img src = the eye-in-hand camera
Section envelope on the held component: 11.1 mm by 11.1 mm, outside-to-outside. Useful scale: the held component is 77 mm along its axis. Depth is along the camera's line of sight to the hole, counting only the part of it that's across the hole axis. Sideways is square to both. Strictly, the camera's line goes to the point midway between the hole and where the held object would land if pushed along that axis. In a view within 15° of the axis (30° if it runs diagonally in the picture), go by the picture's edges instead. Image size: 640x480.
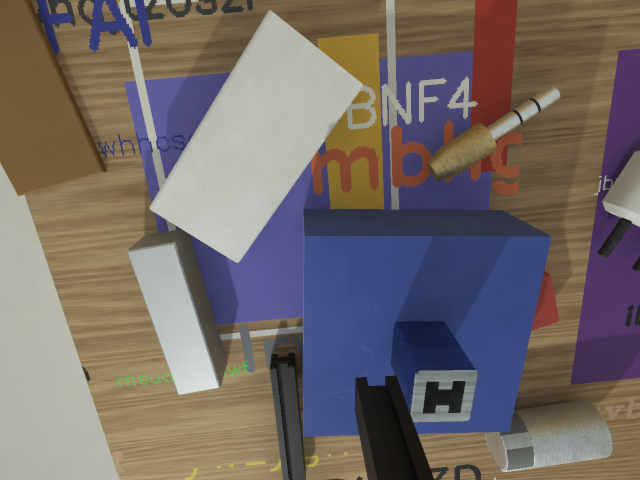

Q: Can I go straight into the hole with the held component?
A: No. Shift the held component 18.1 mm to the right and 18.5 mm away from the viewer. Then slide it straight in.

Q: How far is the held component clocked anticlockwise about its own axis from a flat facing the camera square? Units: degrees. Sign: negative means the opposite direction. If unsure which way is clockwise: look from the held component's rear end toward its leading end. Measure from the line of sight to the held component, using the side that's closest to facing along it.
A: -14

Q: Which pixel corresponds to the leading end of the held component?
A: [374, 391]

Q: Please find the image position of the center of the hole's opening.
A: [443, 397]

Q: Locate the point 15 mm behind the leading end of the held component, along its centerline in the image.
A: [386, 434]

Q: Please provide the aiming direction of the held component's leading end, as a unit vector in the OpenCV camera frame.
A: [-0.06, -0.33, 0.94]

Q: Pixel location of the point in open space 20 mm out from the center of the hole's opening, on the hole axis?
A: [469, 450]

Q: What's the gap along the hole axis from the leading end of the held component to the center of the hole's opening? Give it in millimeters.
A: 9.1 mm

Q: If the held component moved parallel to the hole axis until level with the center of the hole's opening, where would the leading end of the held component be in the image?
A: [369, 370]

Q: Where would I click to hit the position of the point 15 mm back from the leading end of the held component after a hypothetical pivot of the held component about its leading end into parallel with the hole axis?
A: [385, 433]
